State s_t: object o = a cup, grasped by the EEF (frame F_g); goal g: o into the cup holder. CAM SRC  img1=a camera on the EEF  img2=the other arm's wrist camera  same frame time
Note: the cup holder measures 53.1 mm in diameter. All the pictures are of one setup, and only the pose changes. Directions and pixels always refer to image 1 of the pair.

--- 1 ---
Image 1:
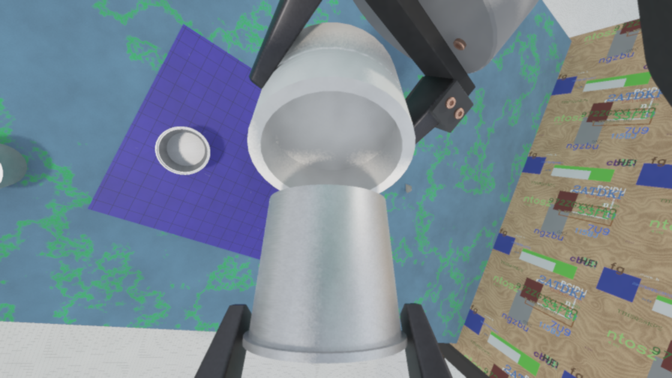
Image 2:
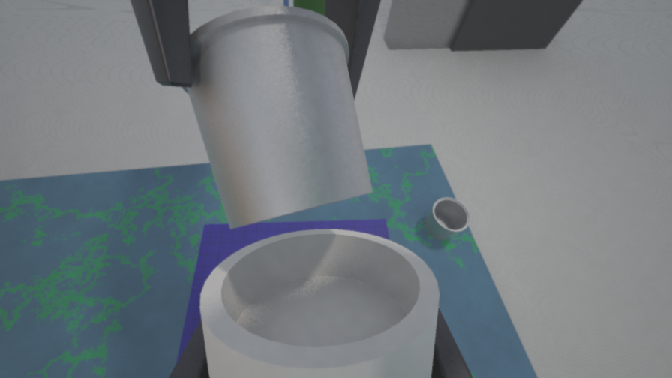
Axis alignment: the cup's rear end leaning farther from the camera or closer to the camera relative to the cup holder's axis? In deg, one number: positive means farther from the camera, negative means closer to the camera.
21.9
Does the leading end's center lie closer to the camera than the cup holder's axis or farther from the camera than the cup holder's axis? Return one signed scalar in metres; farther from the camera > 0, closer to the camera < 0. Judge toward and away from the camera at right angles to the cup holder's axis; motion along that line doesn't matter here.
0.0096
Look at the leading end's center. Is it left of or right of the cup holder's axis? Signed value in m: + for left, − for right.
0.0011
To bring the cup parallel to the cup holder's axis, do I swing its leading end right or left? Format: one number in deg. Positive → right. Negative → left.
0.0

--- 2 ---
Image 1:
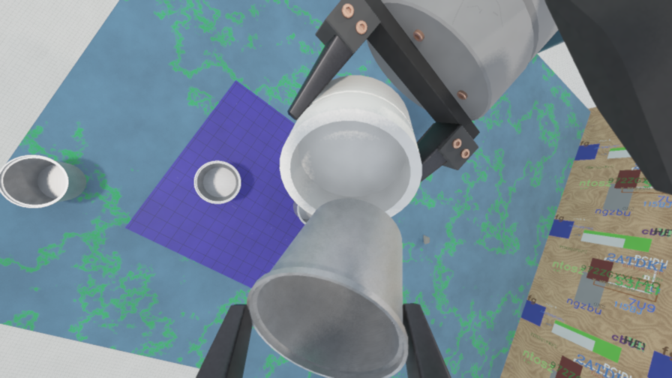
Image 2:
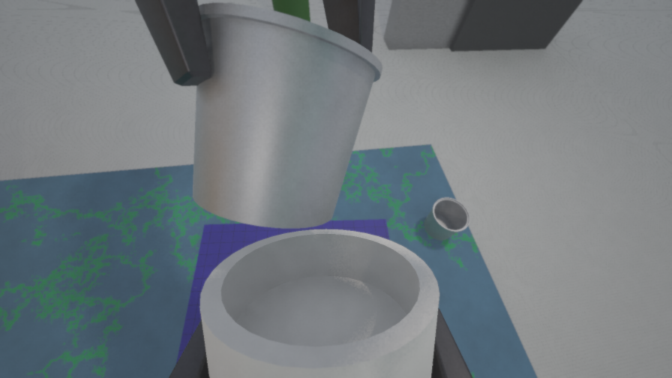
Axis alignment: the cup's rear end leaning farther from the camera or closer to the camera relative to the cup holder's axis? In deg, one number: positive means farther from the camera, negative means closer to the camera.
-8.0
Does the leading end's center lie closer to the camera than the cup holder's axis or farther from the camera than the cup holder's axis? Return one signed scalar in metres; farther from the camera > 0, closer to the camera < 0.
0.0212
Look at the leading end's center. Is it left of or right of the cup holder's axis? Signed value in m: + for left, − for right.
-0.0044
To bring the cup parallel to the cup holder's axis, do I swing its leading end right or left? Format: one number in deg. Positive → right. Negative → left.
-9.9

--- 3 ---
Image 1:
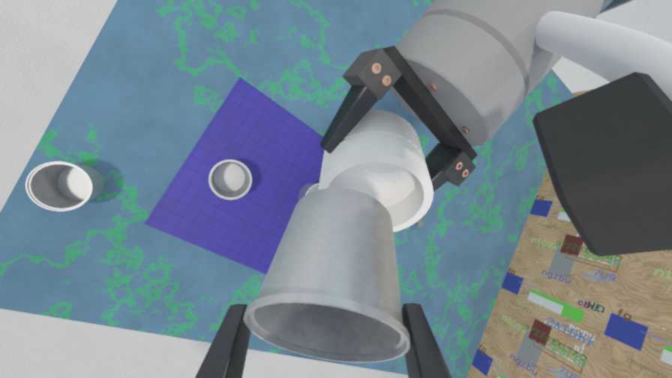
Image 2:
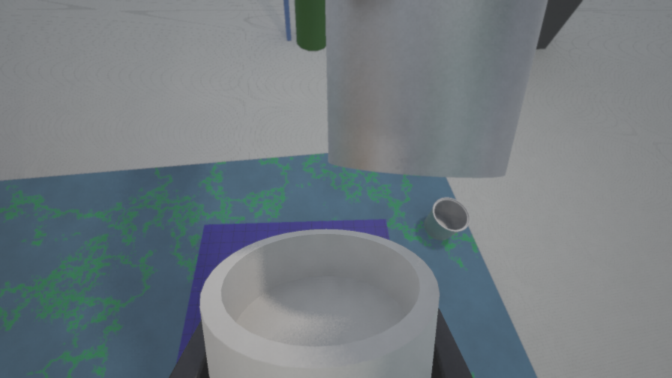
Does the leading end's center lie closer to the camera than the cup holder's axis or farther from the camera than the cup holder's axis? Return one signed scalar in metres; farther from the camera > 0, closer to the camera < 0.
-0.0172
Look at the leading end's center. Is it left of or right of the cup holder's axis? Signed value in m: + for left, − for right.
0.0152
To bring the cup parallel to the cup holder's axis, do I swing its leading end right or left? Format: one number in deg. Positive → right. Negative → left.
-4.1
